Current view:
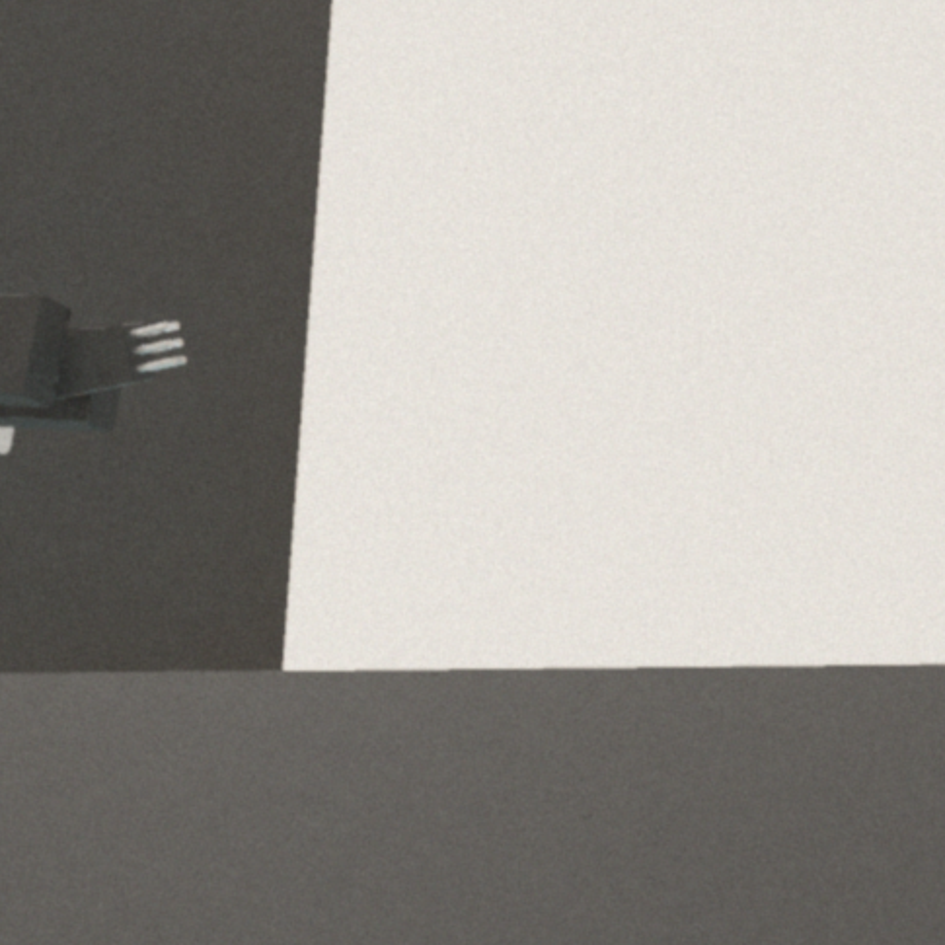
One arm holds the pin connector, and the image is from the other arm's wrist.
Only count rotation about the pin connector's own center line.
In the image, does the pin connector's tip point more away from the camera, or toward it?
toward
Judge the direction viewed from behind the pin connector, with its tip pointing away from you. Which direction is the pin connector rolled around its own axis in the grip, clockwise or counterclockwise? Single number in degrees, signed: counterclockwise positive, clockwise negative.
-20.6
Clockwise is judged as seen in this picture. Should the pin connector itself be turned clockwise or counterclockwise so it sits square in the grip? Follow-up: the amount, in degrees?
20.6 deg clockwise
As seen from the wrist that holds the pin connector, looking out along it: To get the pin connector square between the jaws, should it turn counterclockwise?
yes
